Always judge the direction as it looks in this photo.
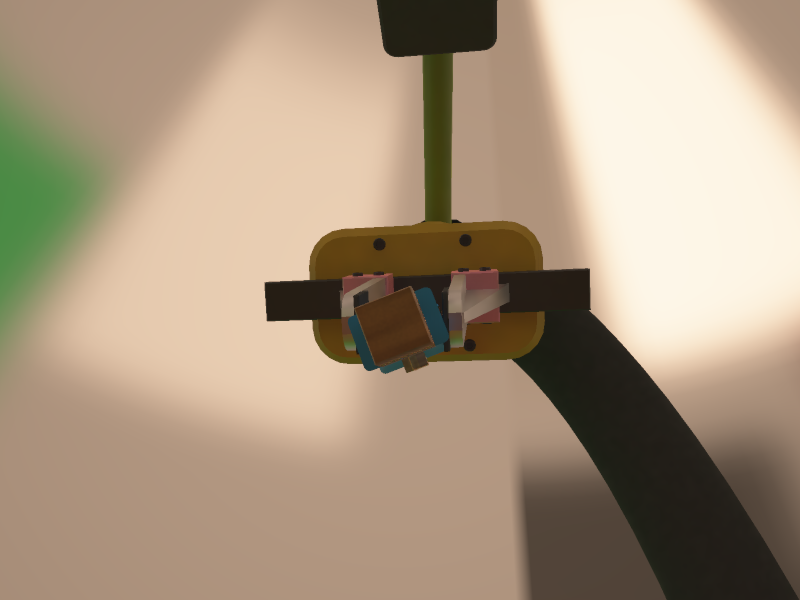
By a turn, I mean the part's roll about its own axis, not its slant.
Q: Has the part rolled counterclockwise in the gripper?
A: yes
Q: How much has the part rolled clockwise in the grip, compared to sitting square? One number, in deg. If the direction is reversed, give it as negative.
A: -20
